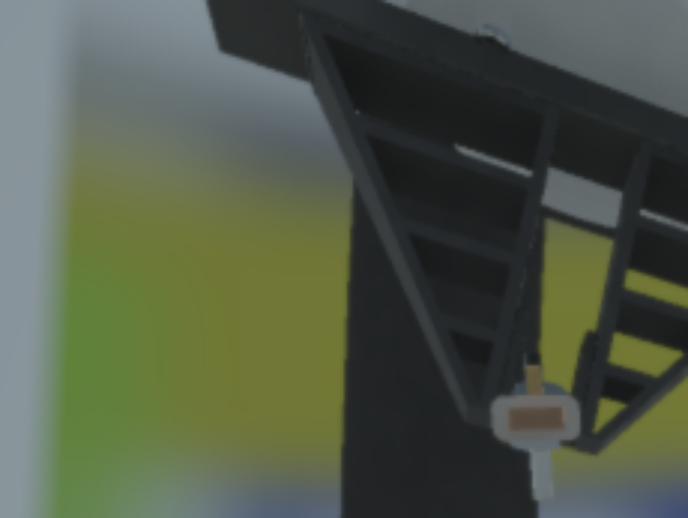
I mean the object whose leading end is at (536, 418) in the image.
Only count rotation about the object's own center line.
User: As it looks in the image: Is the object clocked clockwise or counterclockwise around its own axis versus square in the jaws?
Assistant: Counterclockwise
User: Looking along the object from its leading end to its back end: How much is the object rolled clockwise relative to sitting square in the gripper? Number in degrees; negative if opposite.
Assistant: -17
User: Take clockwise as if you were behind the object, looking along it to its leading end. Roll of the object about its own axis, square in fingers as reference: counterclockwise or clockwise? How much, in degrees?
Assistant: 17 degrees clockwise
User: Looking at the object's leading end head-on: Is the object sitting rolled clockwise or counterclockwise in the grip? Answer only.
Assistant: Counterclockwise
